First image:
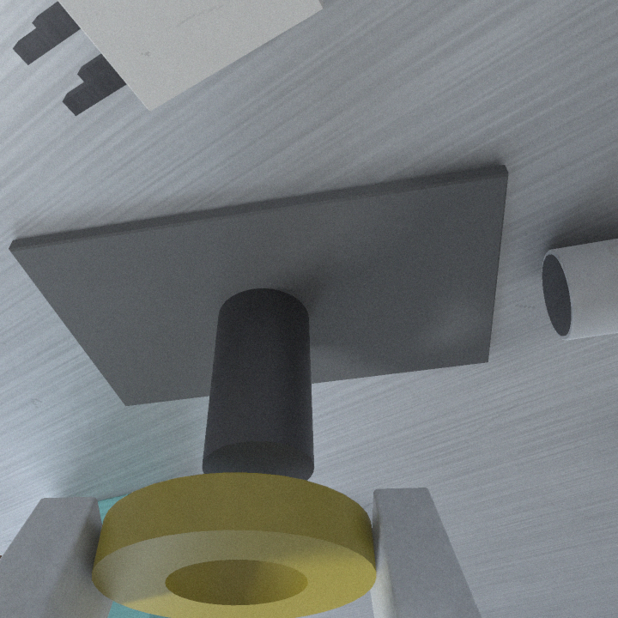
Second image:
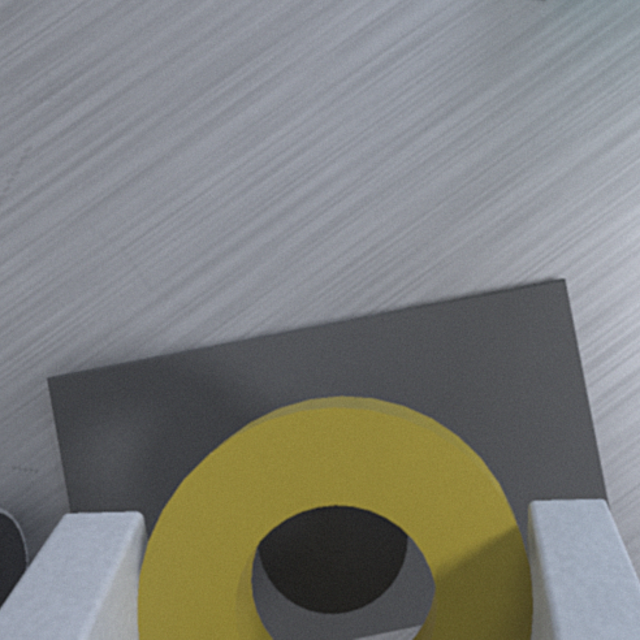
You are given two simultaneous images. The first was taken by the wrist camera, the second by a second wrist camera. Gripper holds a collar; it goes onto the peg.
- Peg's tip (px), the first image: (258, 469)
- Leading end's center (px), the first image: (240, 532)
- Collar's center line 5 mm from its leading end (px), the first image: (238, 564)
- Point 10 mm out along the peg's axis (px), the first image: (256, 525)
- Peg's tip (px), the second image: (333, 538)
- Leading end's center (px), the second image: (343, 577)
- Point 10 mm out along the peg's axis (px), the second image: (323, 566)
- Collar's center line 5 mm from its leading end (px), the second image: (339, 595)
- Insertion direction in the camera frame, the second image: [-0.03, 0.03, 1.00]
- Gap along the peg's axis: 11.4 mm
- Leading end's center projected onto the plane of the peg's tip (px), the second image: (352, 544)
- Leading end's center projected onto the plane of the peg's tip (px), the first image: (243, 467)

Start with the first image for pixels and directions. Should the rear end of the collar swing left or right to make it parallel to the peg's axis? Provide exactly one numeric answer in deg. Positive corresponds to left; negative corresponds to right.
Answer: 0.0

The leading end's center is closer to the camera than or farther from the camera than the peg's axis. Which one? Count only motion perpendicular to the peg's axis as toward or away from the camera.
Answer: Closer

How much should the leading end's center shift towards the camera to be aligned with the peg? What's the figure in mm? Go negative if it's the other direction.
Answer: -0.6

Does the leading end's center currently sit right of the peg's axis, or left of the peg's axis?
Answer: Left

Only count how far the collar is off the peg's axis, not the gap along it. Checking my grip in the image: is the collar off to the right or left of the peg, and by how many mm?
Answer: Left, 2.6 mm

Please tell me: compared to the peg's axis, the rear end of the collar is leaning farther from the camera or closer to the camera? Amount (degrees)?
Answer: 0.0°
